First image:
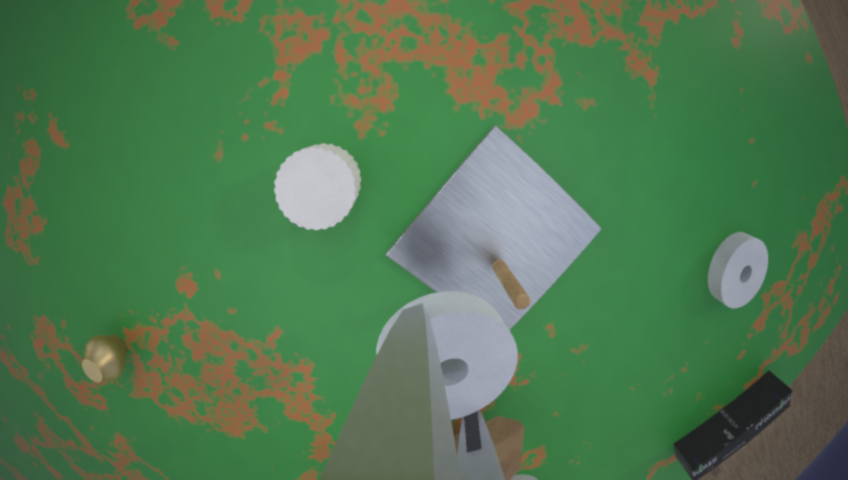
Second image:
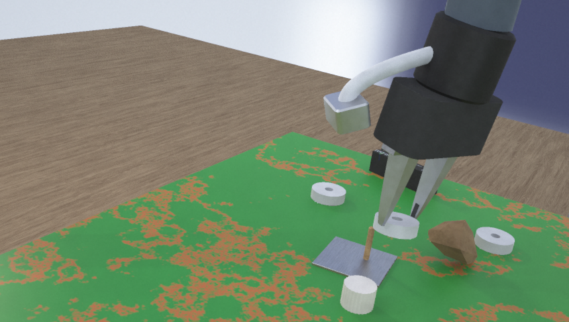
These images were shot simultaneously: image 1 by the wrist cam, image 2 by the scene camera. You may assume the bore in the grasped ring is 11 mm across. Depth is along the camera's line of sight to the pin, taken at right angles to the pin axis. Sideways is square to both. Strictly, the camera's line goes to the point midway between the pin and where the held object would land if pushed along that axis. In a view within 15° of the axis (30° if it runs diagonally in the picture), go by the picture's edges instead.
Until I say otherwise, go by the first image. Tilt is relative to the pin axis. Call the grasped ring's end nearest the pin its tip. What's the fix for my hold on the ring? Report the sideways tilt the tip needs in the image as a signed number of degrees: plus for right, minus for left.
5°
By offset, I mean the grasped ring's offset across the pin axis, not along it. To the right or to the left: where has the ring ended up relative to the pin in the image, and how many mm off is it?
To the left, 32 mm
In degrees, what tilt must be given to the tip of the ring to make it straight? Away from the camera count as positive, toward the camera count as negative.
+6°
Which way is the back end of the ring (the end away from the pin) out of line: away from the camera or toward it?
Away from the camera
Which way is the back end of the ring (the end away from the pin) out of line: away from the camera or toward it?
Away from the camera
